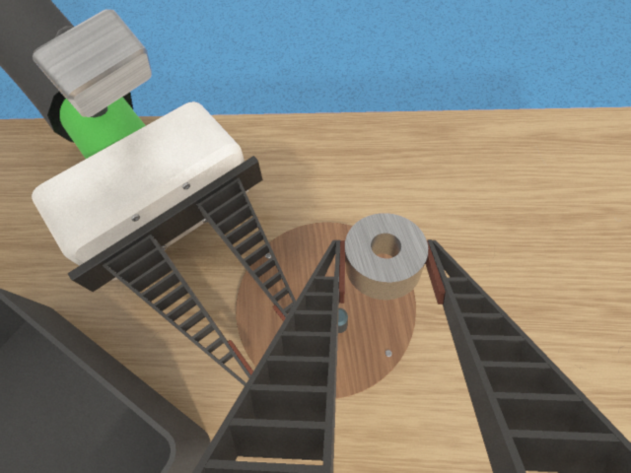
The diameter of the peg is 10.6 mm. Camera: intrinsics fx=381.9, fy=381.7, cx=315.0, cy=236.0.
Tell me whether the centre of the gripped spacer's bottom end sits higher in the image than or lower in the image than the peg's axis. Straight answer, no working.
higher

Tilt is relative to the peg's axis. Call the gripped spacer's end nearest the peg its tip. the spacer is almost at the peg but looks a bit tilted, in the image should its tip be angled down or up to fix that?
its tip should be angled up.

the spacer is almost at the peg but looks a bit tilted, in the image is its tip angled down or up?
its tip is angled down.

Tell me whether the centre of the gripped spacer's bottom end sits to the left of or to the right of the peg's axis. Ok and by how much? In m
right, 0.0201 m

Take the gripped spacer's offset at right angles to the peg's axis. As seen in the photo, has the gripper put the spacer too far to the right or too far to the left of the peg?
It has put it too far to the right.
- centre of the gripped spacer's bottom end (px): (383, 265)
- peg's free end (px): (338, 315)
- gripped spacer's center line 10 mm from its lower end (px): (384, 253)
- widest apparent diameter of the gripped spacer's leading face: 76 px
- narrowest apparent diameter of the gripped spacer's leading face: 65 px
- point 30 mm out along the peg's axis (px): (337, 301)
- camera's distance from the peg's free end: 22.6 cm
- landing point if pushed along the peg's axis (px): (373, 307)
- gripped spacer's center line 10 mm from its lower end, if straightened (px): (385, 256)
